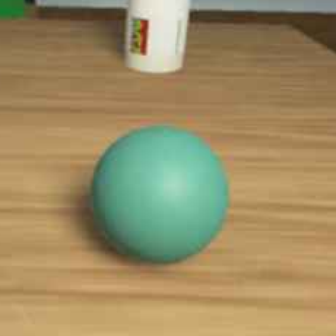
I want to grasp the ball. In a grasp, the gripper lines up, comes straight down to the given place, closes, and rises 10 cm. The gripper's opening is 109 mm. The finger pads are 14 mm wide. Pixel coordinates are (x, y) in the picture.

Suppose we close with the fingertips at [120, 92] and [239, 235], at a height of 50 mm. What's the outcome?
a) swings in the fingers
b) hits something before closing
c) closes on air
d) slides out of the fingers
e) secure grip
d
